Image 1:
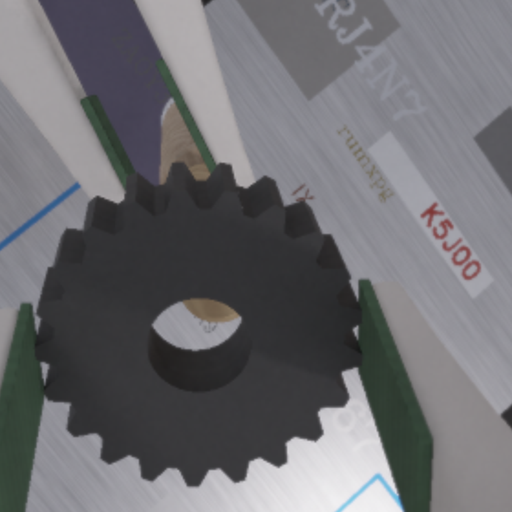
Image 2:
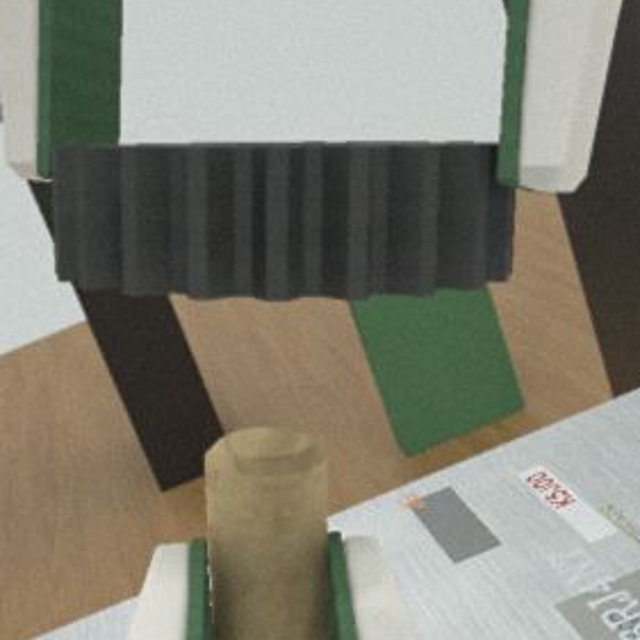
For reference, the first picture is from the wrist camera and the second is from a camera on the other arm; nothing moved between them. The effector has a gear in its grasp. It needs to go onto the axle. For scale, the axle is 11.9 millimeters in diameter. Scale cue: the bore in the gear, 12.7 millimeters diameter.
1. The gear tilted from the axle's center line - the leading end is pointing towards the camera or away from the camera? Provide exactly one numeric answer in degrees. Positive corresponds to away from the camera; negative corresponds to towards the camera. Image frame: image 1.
-5
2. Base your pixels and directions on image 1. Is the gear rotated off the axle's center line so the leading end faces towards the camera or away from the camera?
Towards
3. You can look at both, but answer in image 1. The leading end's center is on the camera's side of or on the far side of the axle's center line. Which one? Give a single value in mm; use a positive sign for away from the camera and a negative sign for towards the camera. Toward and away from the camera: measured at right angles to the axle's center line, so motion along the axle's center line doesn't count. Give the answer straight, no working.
-4
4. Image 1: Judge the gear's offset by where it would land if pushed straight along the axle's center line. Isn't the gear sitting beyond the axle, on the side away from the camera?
No
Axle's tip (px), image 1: (218, 289)
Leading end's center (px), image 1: (195, 306)
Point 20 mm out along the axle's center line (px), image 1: (225, 339)
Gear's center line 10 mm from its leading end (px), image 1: (198, 341)
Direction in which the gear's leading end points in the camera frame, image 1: [-0.01, -0.33, 0.95]
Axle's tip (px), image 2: (265, 441)
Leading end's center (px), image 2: (280, 271)
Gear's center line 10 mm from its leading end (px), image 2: (281, 158)
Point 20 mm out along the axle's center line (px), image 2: (259, 238)
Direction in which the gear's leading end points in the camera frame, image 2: [0.01, 0.97, 0.23]
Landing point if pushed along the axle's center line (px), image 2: (285, 458)
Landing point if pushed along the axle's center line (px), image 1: (192, 265)
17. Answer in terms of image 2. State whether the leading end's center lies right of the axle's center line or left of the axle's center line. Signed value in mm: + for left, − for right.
-2
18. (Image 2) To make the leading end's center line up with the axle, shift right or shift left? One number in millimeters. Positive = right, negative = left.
-2
